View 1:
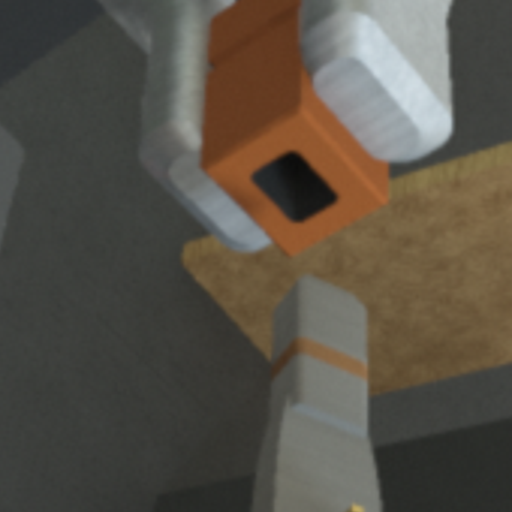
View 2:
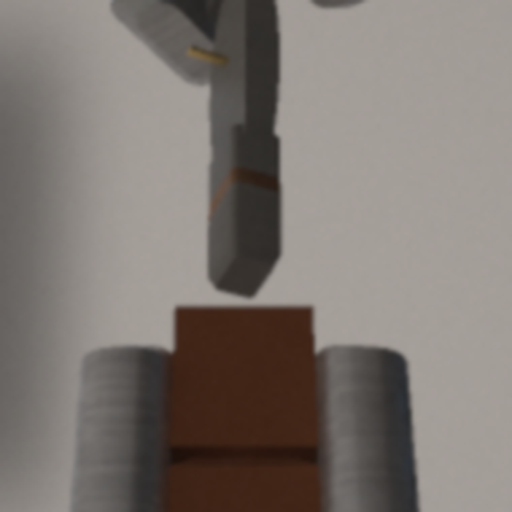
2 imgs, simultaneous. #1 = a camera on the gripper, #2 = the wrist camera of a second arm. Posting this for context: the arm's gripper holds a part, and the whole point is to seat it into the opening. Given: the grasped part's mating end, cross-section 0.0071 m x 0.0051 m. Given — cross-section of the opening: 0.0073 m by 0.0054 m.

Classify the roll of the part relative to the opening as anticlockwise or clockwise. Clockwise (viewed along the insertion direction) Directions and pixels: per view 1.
anticlockwise

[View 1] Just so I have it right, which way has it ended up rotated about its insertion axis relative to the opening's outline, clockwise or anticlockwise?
Anticlockwise

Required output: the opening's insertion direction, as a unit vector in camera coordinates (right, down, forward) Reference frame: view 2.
[0.00, 0.82, -0.58]

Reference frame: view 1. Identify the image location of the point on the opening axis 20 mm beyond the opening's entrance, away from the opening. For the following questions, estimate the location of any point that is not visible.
[290, 349]

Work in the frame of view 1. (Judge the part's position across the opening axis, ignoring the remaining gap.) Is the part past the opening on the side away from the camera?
Yes

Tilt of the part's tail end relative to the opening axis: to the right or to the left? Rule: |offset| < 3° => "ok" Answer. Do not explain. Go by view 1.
ok

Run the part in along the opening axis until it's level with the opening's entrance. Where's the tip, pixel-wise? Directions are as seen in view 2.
[244, 375]

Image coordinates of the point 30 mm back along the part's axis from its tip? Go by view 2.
[244, 50]

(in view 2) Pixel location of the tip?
[244, 278]

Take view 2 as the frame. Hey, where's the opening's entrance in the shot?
[243, 349]

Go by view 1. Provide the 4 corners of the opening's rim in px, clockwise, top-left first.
[246, 175], [294, 146], [342, 199], [295, 226]

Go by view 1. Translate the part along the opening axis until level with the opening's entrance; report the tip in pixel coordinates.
[320, 215]

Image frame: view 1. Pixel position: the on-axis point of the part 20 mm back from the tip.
[317, 474]

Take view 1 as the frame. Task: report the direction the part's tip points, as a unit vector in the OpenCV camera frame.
[0.03, -0.82, 0.56]

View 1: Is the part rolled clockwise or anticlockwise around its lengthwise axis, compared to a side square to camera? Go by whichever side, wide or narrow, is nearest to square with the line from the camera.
clockwise

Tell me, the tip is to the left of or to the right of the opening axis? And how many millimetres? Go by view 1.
right, 2 mm

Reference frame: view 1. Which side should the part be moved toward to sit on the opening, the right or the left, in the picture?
left

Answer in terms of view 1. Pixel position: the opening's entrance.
[294, 187]

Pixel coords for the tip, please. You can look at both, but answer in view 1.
[319, 299]

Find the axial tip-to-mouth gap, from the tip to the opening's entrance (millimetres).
11 mm
